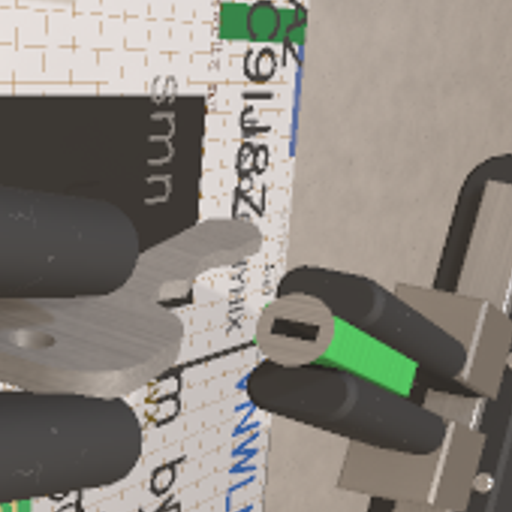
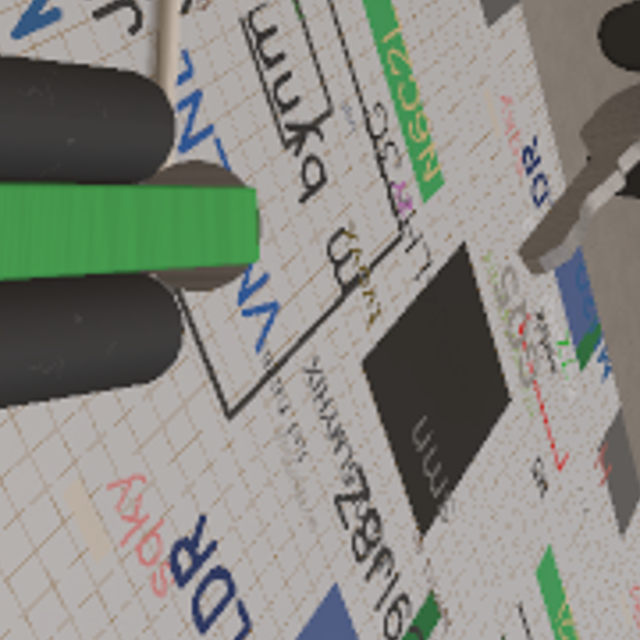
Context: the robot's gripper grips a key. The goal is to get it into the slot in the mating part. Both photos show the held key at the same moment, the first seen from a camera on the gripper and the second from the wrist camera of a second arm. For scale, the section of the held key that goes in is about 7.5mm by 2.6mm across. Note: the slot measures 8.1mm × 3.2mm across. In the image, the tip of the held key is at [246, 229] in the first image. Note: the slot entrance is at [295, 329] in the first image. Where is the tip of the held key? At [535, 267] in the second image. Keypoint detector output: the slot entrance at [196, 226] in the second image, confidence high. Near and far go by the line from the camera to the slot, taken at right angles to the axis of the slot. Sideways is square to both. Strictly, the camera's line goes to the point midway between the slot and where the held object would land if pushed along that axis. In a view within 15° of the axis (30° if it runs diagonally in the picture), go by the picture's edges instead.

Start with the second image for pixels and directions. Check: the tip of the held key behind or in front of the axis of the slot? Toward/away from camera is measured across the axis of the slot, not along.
In front

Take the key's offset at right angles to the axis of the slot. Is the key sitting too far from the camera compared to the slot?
No

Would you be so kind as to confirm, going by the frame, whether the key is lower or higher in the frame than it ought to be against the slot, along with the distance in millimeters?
Lower, 7.1 mm

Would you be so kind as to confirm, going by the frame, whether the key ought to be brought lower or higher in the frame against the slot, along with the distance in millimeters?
Higher, 7.1 mm

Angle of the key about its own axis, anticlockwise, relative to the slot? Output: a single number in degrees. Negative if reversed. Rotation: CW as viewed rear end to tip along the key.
-9.8

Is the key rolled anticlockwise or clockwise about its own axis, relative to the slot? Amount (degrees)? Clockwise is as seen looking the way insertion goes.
9.8 degrees clockwise

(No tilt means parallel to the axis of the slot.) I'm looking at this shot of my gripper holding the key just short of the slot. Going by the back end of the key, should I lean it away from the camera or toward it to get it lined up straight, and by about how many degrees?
Away from the camera, 5.9°

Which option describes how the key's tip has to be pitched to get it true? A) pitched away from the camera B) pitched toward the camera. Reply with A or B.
B

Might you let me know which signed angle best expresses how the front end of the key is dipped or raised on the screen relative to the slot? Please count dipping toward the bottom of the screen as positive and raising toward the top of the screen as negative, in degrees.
+33.0°
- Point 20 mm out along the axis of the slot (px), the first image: [244, 303]
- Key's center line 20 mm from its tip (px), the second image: [596, 188]
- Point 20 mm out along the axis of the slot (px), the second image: [321, 223]
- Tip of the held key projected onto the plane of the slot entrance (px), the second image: [305, 289]
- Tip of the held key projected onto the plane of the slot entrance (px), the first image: [367, 307]
